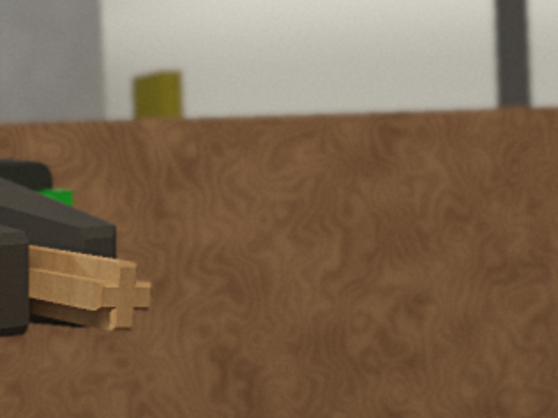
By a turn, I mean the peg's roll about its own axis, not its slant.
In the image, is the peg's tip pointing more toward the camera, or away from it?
toward
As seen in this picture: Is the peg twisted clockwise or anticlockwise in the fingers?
clockwise
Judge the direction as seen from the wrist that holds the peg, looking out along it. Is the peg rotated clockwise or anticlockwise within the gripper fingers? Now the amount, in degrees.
anticlockwise, 5.4°
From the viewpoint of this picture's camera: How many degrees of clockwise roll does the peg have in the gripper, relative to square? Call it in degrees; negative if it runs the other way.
5.4
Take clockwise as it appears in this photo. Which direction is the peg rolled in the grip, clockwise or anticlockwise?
clockwise
